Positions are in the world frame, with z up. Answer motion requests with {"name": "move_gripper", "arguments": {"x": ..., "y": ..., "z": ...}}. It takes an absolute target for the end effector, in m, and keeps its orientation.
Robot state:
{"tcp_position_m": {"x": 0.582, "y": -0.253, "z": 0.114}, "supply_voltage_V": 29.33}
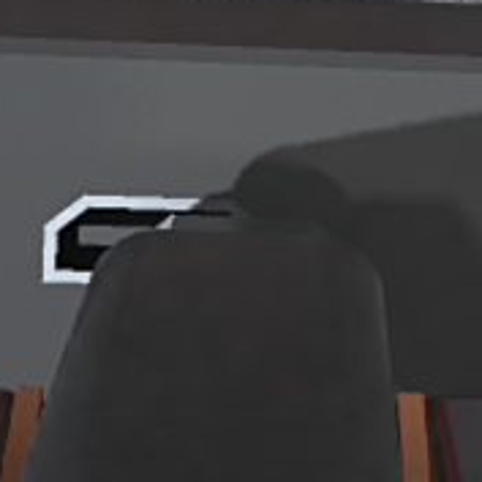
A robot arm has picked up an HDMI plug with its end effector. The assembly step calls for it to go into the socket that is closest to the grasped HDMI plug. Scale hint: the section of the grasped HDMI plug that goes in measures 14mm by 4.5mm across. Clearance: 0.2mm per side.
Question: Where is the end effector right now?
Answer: {"x": 0.582, "y": -0.253, "z": 0.114}
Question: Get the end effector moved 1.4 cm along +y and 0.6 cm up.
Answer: {"name": "move_gripper", "arguments": {"x": 0.582, "y": -0.239, "z": 0.120}}
